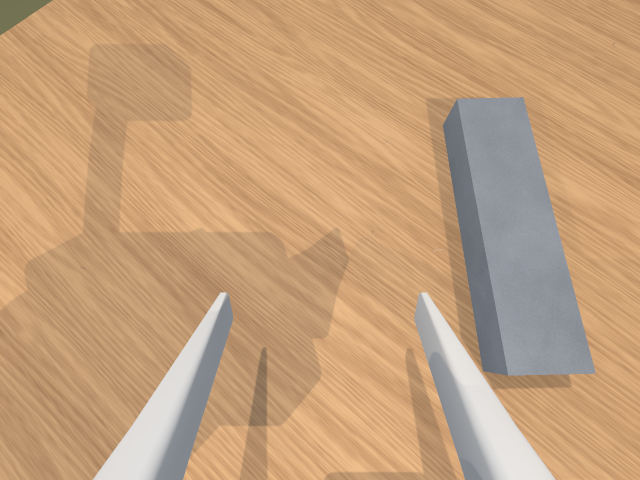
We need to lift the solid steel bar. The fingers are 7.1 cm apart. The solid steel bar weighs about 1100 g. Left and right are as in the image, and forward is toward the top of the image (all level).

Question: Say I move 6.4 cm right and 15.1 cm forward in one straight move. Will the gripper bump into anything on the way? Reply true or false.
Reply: false

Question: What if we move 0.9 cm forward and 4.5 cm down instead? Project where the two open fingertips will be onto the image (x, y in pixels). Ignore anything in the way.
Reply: [255, 298] and [391, 298]

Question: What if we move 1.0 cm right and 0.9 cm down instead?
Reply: [260, 307] and [435, 307]

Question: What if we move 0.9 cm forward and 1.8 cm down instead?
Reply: [243, 289] and [403, 289]
